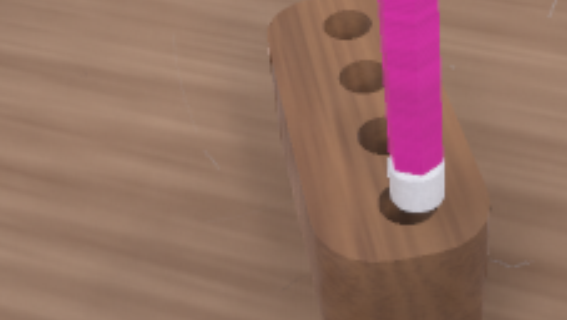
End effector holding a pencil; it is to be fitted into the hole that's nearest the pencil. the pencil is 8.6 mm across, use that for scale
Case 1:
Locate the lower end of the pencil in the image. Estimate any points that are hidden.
(417, 196)
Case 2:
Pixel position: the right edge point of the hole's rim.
(437, 202)
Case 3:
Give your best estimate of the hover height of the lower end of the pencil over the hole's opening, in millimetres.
3.8
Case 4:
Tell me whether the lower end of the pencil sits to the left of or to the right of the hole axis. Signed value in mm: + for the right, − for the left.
1.6
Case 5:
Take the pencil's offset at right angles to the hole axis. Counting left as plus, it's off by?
-1.6 mm
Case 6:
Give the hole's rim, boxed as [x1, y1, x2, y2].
[378, 181, 437, 225]
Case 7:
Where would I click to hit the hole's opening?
(407, 202)
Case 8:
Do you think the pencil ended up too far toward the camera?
Yes
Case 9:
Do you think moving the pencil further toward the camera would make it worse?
Yes
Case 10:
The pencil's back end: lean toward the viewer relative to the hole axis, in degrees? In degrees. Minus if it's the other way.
-1
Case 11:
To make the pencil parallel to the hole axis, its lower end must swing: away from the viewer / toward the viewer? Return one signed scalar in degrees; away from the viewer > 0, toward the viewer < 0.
1
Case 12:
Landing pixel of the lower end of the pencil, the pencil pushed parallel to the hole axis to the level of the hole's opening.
(418, 212)
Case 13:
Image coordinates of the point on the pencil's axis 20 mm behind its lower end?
(412, 101)
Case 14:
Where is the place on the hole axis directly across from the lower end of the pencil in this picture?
(407, 186)
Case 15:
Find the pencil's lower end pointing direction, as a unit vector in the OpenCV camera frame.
[0.11, 0.75, 0.66]
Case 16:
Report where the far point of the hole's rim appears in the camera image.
(407, 181)
